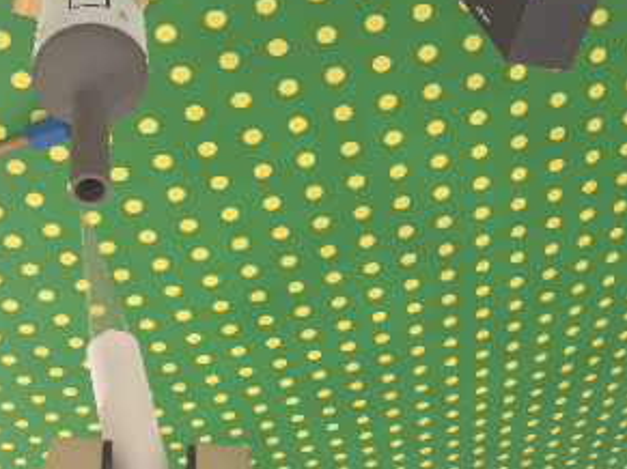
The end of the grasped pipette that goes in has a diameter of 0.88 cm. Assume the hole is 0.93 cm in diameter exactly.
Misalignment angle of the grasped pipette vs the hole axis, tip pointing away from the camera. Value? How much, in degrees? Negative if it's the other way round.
3.3
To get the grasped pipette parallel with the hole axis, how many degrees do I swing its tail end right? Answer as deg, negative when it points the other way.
-7.6
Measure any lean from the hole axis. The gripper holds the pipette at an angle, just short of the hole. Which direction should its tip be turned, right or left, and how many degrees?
Right, 7.6 degrees
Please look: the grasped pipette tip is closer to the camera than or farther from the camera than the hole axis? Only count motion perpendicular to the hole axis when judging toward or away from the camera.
Closer
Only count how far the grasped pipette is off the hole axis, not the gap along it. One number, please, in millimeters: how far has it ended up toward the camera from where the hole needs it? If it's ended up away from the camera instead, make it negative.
+21.4 mm
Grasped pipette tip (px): (83, 212)
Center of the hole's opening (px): (90, 190)
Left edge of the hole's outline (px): (75, 190)
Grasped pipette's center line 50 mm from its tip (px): (114, 359)
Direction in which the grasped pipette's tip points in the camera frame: [-0.19, -0.72, 0.66]
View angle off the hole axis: 39.8 degrees
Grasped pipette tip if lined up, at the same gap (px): (91, 271)
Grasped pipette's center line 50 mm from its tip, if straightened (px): (83, 369)
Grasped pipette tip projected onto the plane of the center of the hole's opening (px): (83, 132)
